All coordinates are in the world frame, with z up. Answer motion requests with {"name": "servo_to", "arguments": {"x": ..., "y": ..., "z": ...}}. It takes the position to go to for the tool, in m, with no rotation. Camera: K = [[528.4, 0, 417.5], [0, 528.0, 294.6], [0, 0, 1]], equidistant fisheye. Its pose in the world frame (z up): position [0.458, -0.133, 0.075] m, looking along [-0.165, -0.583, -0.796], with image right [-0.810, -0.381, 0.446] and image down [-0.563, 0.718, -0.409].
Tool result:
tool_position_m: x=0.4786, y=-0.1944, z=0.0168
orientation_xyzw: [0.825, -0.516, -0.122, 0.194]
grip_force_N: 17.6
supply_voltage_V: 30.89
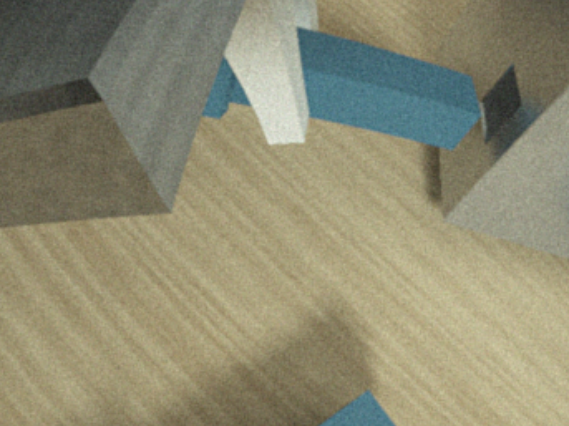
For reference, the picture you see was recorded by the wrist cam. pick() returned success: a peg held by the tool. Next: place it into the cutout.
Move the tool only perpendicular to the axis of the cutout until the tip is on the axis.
{"name": "servo_to", "arguments": {"x": 0.4788, "y": -0.1948, "z": 0.0215}}
